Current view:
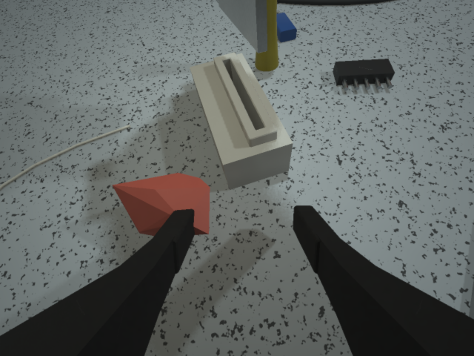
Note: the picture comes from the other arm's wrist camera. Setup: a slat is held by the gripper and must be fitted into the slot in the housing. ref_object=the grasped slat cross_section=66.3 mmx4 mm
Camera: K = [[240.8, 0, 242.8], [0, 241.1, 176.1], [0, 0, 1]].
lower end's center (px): [238, 25]
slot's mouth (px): [241, 89]
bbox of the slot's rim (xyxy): [222, 57, 264, 129]
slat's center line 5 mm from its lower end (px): [237, 13]
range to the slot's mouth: 15.6 cm
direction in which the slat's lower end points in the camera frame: [0.09, 0.63, 0.77]
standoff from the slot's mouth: 36.8 mm
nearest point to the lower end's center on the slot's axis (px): [234, 26]
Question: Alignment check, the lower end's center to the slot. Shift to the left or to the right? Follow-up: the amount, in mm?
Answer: 2.1 mm left
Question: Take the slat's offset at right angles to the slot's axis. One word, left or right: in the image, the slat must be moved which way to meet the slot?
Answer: left
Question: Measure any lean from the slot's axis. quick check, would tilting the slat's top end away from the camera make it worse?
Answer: yes
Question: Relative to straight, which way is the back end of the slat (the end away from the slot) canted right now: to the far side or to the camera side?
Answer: Far side
